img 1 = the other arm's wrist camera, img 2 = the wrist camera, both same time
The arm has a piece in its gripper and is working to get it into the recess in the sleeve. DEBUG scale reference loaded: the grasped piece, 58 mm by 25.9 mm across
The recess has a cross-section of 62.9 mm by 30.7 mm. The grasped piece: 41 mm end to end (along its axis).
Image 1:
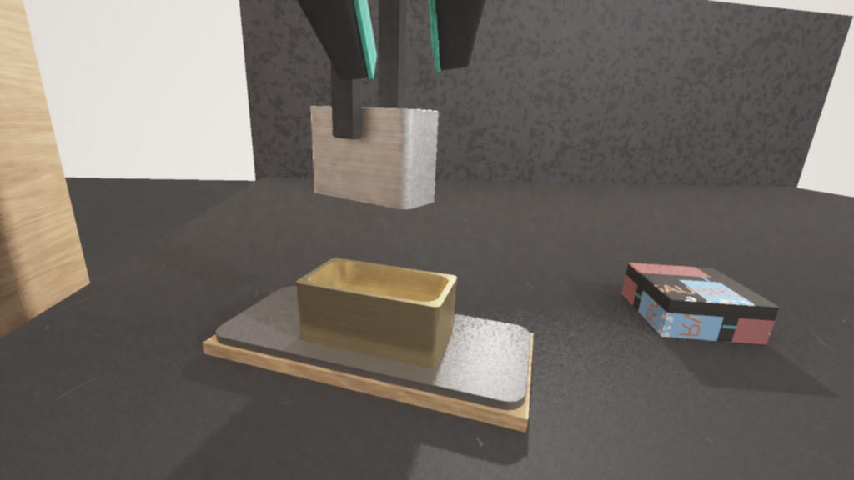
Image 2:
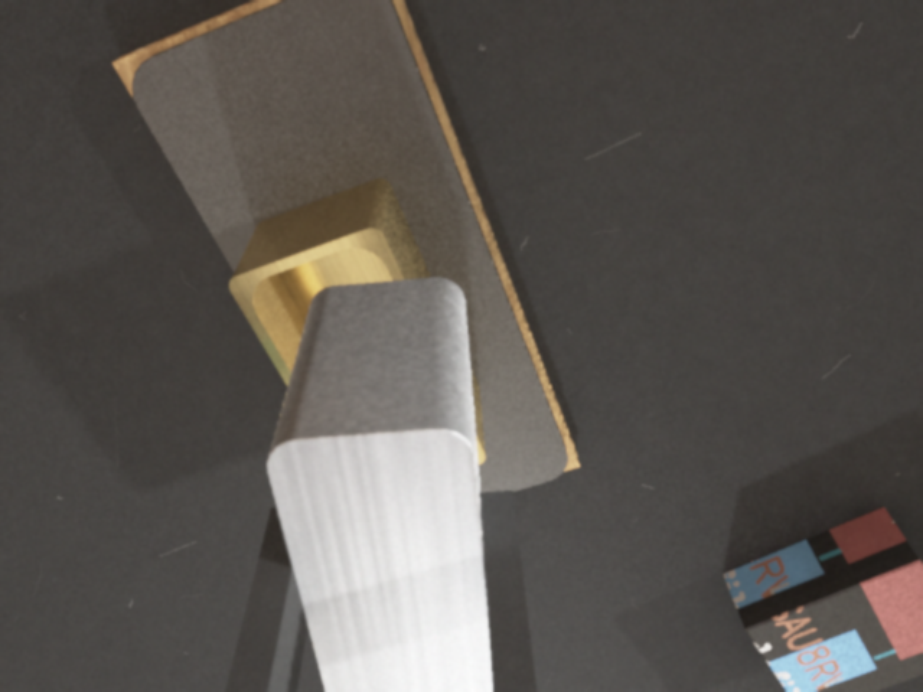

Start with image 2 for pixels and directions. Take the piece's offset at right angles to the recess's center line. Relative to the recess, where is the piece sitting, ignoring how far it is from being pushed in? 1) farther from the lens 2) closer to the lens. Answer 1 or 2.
2
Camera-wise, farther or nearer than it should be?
Nearer
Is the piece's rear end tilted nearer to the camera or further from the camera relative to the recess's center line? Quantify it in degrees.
0°
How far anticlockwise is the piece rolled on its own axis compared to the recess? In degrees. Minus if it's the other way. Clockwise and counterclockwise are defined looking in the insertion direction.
-16
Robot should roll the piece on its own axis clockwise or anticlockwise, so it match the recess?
anticlockwise
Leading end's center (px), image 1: (372, 196)
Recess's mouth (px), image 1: (379, 279)
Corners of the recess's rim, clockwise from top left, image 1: (302, 281), (335, 259), (451, 277), (435, 304)
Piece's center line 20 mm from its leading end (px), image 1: (372, 154)
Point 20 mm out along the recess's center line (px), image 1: (379, 238)
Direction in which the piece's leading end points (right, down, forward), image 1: [-0.04, 0.95, 0.30]
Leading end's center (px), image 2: (403, 422)
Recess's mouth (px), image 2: (366, 378)
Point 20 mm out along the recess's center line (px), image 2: (359, 432)
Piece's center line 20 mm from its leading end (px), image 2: (399, 497)
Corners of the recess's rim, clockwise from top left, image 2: (240, 286), (372, 238), (475, 457), (361, 492)
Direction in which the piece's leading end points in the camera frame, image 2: [-0.03, -0.53, 0.85]
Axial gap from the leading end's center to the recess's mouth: 35.8 mm
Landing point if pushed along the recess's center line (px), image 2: (409, 323)
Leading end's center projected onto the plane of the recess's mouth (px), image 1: (372, 265)
